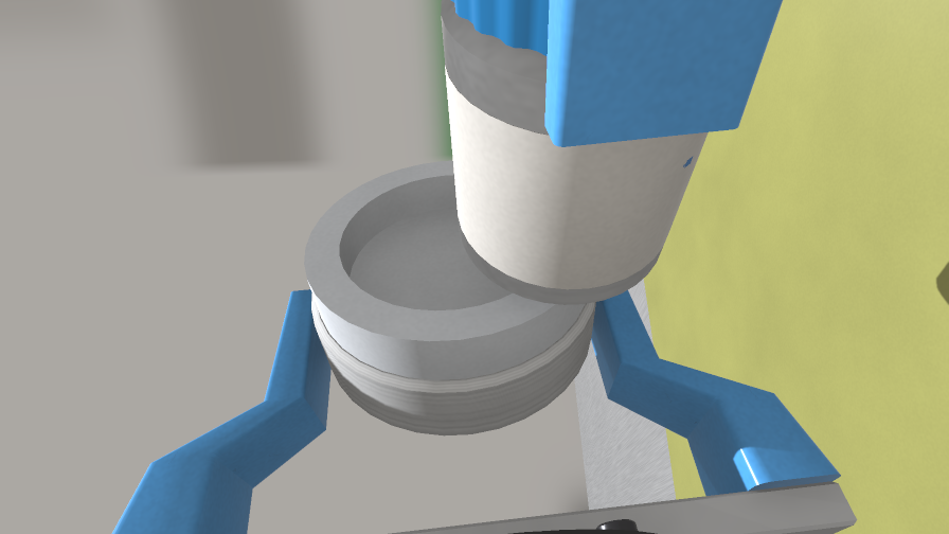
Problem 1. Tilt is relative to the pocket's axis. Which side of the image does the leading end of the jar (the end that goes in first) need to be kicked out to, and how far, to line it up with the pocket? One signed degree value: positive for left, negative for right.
-2°
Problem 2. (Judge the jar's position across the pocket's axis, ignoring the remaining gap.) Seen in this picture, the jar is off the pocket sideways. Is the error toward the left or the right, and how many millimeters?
Toward the right, 19 mm
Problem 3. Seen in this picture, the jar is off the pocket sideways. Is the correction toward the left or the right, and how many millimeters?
Toward the left, 19 mm
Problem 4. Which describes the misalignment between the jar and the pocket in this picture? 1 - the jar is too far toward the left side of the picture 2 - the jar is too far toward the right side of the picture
2
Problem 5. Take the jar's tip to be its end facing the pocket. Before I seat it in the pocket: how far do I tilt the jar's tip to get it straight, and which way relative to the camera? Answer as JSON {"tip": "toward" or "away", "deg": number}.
{"tip": "toward", "deg": 11}
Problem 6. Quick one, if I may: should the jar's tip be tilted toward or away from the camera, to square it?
Toward
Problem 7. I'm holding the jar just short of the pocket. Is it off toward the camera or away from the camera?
It's off toward the camera.
